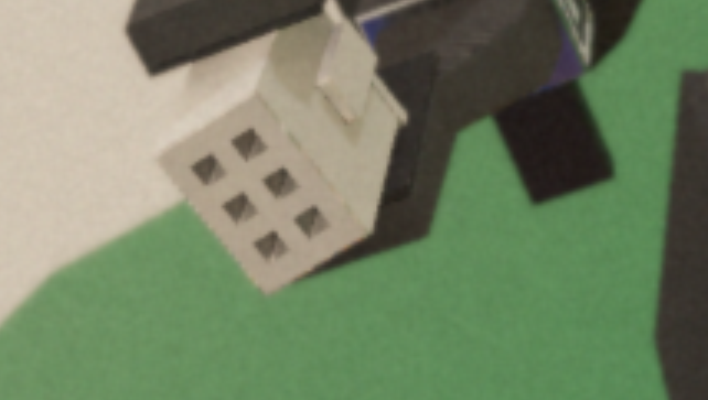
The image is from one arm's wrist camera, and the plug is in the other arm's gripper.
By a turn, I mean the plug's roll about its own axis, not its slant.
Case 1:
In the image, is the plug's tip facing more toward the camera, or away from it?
toward

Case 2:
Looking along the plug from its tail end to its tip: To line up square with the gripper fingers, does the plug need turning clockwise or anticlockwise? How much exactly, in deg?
anticlockwise, 12°

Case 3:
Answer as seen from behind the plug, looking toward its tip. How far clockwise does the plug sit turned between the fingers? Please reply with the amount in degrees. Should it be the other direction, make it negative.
12

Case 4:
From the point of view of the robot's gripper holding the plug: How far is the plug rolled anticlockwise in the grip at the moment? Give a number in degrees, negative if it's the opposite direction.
-12
